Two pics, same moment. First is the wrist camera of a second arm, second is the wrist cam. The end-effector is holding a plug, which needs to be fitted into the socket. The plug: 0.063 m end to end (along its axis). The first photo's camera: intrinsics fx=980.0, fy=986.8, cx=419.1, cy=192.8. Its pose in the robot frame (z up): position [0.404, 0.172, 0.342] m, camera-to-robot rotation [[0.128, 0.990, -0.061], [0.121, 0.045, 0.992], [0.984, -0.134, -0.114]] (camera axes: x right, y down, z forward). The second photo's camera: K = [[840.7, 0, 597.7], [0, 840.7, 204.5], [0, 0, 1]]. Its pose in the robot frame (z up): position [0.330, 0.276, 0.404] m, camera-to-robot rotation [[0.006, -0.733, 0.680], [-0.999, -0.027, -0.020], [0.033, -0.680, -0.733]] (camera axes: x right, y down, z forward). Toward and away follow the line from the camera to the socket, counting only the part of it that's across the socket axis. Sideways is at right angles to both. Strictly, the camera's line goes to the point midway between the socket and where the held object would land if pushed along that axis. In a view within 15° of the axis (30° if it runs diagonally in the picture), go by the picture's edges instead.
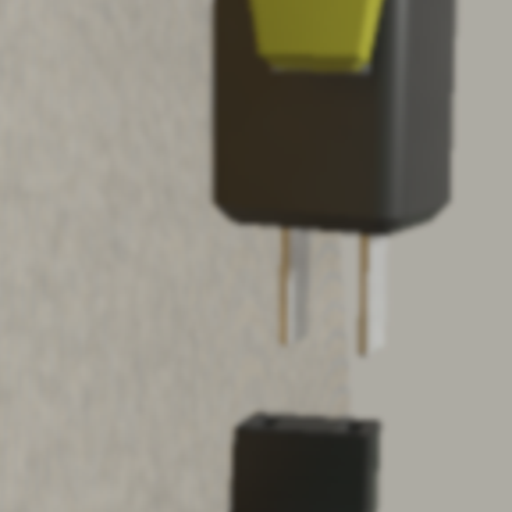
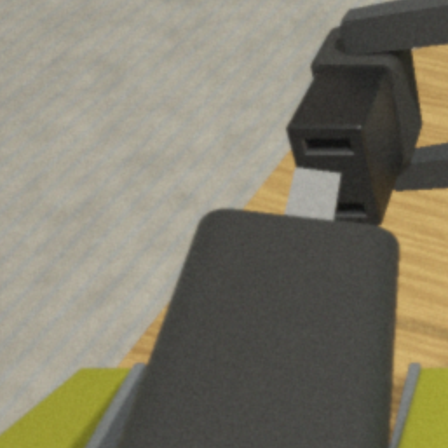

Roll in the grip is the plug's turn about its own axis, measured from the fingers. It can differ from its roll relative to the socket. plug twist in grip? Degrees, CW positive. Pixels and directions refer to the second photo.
+16°
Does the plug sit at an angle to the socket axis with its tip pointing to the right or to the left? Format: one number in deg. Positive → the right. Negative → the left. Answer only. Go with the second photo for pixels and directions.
-8
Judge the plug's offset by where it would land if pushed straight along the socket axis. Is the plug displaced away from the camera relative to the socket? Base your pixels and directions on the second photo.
No
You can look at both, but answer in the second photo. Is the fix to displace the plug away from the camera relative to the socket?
Yes
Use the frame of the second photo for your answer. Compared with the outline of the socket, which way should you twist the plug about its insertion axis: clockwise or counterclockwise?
Twist it counterclockwise.
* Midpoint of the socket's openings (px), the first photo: x=309, y=422
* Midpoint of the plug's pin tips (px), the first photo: x=331, y=346
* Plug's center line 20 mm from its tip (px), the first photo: x=334, y=211
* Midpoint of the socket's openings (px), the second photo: x=335, y=179
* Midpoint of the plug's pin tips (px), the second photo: x=314, y=207
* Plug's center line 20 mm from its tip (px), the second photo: x=296, y=298
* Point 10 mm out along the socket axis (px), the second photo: x=319, y=216
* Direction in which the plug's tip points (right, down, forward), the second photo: [-0.15, -0.60, 0.79]
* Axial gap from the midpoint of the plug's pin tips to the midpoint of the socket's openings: 11.3 mm
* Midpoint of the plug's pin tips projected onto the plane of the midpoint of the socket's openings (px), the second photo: x=333, y=164
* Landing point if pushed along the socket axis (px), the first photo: x=328, y=424
